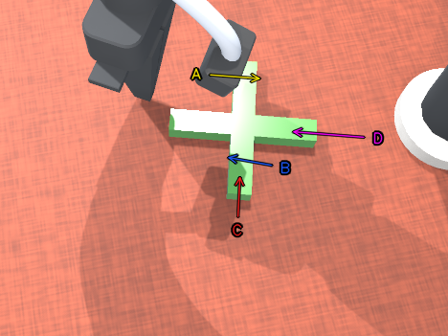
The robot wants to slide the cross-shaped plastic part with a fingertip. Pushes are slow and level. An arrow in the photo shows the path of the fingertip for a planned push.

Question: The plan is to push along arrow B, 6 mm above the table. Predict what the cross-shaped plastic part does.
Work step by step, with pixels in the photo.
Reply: The push goes from (271, 165) to (228, 157).
In the photo, it goes mostly left.
The center of mass is at (242, 128).
The push's line passes below the center of mass.
Pushing left, below the center of mass, turns it clockwise.
Answer: It slides, and turns clockwise by about 25° (seen from above).
